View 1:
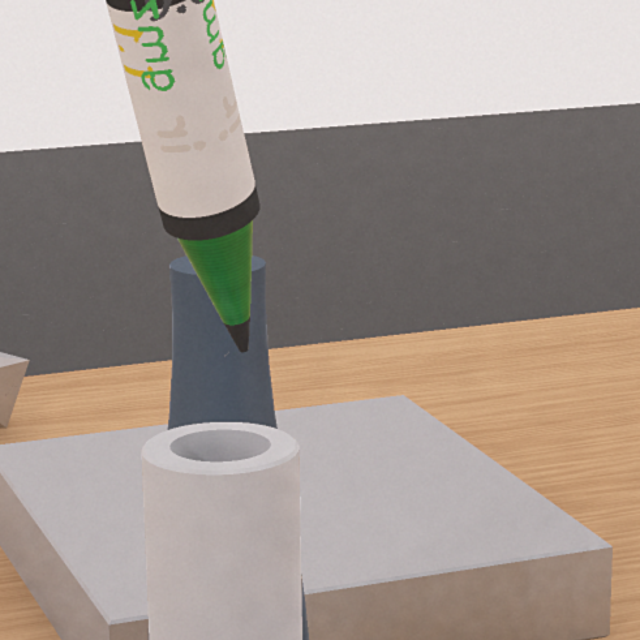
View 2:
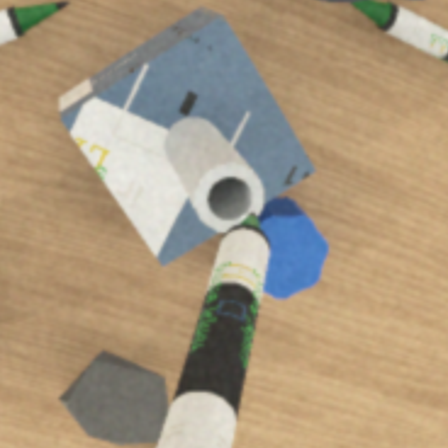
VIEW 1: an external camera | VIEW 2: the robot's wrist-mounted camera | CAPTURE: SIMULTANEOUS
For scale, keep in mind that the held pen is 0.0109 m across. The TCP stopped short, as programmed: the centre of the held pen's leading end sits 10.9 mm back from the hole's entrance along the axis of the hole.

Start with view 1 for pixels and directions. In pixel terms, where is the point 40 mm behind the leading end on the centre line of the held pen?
(167, 30)
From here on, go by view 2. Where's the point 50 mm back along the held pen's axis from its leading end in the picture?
(227, 320)
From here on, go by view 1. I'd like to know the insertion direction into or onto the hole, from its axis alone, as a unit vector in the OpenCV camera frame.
[0.01, 0.94, 0.33]
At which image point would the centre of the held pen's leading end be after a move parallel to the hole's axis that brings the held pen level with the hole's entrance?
(246, 439)
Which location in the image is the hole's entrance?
(220, 445)
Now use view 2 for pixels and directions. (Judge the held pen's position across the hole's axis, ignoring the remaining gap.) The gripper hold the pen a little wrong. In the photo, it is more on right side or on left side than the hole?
Right side
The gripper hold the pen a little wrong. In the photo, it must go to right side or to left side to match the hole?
Left side
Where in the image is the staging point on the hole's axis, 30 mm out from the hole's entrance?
(257, 239)
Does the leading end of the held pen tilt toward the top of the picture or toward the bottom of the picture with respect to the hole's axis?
Up
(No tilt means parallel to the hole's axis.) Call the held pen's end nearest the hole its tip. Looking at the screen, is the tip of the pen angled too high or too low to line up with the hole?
Too high
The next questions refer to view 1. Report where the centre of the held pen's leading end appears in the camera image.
(244, 349)
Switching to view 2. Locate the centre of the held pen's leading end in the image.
(253, 213)
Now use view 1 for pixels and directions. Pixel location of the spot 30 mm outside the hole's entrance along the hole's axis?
(213, 188)
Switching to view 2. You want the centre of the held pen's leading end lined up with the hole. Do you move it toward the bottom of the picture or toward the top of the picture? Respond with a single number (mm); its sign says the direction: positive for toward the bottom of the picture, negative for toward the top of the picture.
-0.3
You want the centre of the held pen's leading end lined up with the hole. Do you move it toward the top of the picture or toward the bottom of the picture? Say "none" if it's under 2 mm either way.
none
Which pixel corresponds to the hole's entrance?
(230, 198)
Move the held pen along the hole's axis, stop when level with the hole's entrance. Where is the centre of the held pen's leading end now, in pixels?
(243, 200)
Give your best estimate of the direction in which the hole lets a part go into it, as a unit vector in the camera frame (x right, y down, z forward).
[0.00, -0.40, 0.91]
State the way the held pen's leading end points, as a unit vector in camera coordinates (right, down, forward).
[0.30, -0.49, 0.82]
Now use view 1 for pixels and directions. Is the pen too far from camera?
Yes
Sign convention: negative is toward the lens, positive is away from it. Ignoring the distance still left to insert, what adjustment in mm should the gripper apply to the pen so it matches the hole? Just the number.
-1.8
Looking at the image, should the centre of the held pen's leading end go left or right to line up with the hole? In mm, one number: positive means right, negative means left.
-3.0
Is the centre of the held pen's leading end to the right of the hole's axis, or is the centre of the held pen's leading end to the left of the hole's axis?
Right
